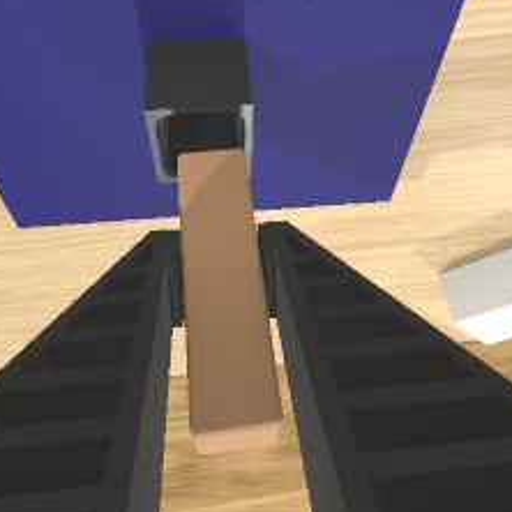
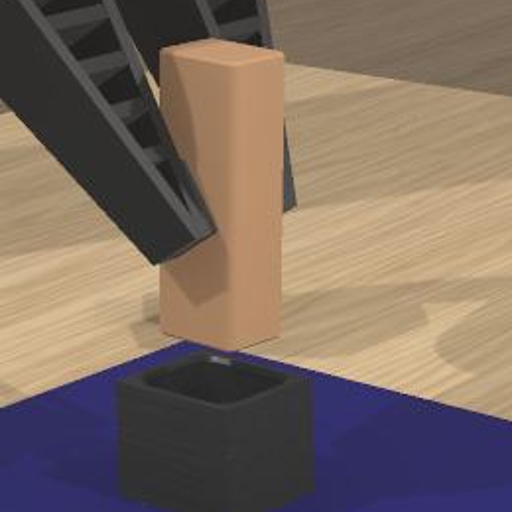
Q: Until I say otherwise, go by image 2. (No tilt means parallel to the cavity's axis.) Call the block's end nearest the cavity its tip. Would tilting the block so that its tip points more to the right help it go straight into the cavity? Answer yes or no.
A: yes
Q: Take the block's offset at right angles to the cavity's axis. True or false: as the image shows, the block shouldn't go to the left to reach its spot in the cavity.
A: False
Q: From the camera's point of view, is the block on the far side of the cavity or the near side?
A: The far side
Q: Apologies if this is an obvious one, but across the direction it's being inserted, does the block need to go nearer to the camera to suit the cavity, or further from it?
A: nearer
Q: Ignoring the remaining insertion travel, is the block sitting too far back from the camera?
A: Yes.
